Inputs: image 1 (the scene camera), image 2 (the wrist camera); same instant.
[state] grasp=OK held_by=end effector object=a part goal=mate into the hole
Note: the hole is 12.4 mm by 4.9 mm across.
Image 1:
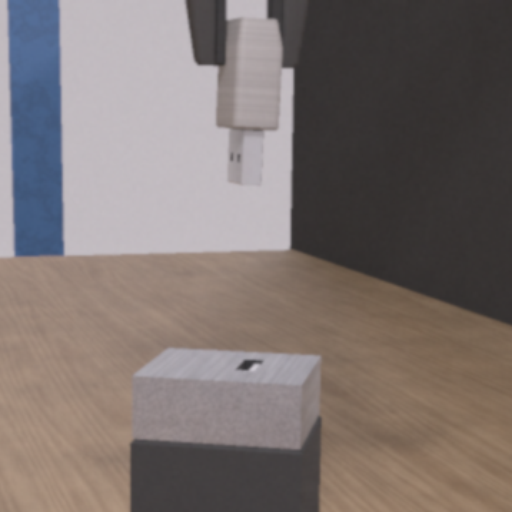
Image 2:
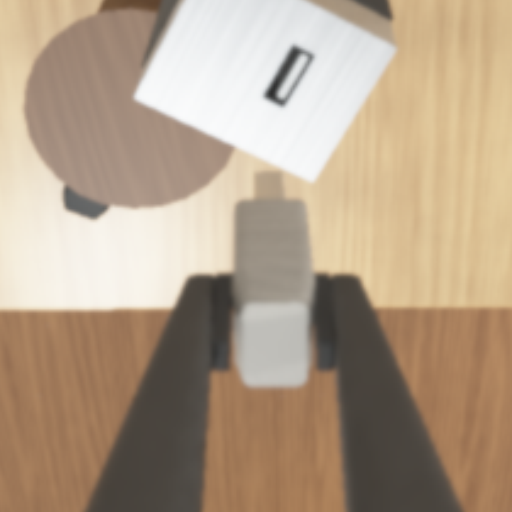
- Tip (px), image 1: (243, 183)
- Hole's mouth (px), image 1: (249, 365)
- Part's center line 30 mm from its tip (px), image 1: (250, 45)
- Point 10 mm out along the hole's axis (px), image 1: (250, 322)
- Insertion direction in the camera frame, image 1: [-0.01, 0.98, 0.20]
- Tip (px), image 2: (268, 205)
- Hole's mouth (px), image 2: (288, 76)
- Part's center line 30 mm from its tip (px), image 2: (273, 321)
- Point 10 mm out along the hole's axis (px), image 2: (288, 98)
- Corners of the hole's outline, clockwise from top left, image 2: (292, 43), (316, 55), (283, 108), (260, 97)
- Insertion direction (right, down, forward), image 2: [-0.02, -0.56, 0.83]
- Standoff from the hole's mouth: 42 mm
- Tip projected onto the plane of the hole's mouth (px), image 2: (272, 92)
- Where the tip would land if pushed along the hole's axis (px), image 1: (241, 368)

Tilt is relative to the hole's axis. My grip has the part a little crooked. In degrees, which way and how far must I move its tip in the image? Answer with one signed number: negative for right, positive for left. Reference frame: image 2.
-2°

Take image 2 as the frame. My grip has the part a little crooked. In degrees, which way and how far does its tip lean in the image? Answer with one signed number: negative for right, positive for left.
2°

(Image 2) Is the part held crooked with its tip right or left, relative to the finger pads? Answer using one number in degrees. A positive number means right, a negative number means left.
-2

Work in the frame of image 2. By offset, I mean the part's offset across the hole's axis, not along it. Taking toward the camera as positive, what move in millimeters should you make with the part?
3 mm

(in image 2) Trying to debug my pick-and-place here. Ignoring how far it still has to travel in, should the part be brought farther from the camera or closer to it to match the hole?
Closer

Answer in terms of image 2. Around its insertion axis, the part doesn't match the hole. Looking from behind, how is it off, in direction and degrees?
Counter-clockwise by 28°

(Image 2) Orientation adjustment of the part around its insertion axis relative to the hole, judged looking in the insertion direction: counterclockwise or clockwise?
clockwise

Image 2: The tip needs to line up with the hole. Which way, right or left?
Right
